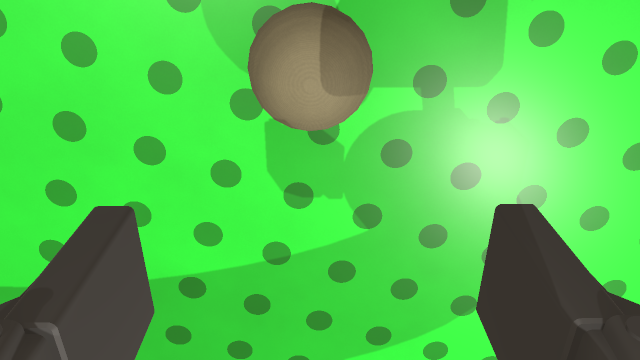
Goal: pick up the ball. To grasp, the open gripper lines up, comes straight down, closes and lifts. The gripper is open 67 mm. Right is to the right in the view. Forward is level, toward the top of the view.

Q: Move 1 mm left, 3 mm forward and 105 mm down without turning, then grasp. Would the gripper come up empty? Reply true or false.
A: true

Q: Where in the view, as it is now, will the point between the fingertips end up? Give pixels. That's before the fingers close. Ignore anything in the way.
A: (313, 91)

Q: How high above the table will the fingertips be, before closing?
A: 61 mm
